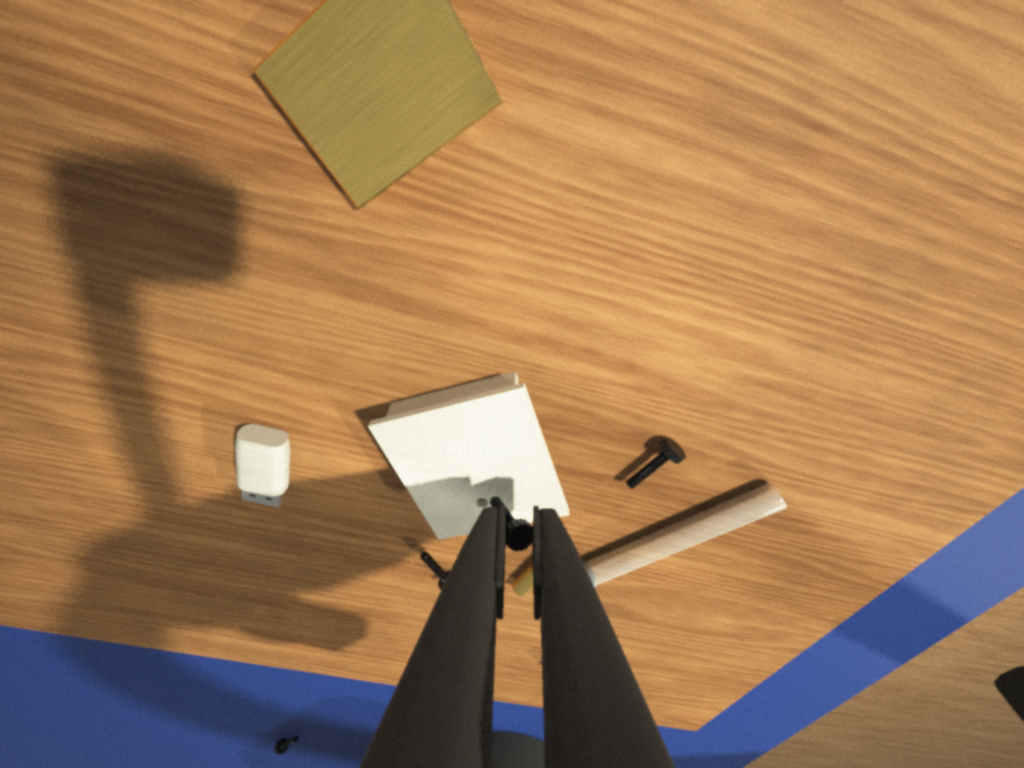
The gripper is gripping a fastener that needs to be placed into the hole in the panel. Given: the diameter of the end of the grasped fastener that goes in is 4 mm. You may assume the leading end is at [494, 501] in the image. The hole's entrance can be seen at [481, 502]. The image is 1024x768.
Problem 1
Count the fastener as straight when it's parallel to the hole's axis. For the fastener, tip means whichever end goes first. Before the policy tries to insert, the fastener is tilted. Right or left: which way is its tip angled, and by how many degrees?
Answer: Left, 21.3 degrees
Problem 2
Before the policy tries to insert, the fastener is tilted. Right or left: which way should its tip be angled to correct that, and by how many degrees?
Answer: Right, 21.3 degrees
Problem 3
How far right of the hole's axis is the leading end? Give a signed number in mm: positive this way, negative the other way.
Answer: 4.6
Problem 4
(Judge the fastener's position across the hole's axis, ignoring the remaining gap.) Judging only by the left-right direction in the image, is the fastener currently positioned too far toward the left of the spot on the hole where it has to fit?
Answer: No
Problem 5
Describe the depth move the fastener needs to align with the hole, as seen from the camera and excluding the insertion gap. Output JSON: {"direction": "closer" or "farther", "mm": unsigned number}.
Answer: {"direction": "farther", "mm": 5.9}
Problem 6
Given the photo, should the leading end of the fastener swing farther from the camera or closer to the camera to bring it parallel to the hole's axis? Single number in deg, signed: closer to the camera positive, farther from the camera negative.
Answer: 20.6
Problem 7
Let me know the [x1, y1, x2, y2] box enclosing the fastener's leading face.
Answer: [489, 495, 500, 506]
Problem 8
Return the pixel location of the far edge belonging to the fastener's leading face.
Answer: [495, 506]
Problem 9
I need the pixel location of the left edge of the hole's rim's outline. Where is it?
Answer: [475, 502]
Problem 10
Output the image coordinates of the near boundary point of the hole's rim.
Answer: [482, 498]
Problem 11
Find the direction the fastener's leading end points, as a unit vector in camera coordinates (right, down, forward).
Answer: [-0.37, -0.24, 0.90]
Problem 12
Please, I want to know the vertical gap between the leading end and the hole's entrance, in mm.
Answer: 4.1 mm
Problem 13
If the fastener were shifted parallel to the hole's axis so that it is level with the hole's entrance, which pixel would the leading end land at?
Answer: [495, 492]
